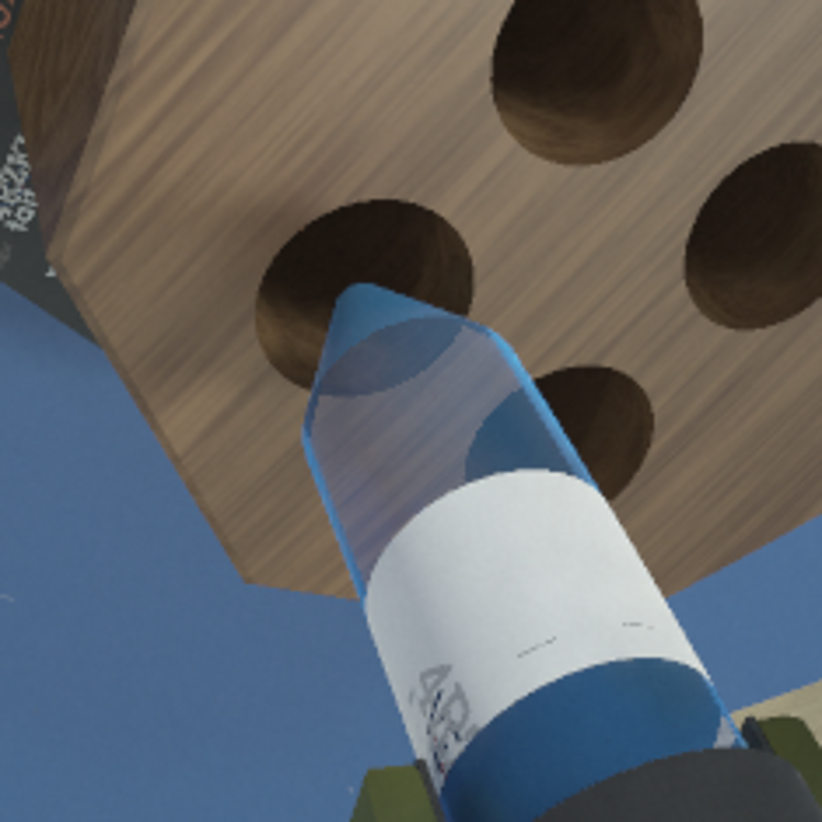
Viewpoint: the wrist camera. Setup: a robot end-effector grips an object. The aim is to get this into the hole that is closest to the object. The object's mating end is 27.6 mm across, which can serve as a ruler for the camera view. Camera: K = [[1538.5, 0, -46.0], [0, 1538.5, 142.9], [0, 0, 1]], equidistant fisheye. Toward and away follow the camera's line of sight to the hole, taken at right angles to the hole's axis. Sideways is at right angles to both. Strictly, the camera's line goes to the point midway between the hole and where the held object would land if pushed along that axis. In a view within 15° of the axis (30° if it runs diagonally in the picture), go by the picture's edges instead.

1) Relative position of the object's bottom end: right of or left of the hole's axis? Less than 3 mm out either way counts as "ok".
ok

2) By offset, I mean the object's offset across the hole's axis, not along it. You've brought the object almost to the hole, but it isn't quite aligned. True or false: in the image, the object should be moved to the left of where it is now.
False

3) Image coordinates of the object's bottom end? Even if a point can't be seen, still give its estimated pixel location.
[360, 305]

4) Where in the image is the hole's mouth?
[366, 301]

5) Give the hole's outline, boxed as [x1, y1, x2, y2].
[255, 199, 474, 396]

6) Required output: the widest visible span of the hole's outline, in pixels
229 px

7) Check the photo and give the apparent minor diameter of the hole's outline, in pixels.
185 px

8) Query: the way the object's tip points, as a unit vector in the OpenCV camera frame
[-0.04, -0.43, 0.90]

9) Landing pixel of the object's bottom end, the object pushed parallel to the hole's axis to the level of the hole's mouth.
[359, 305]

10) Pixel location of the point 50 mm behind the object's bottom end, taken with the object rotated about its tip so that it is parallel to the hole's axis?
[481, 554]
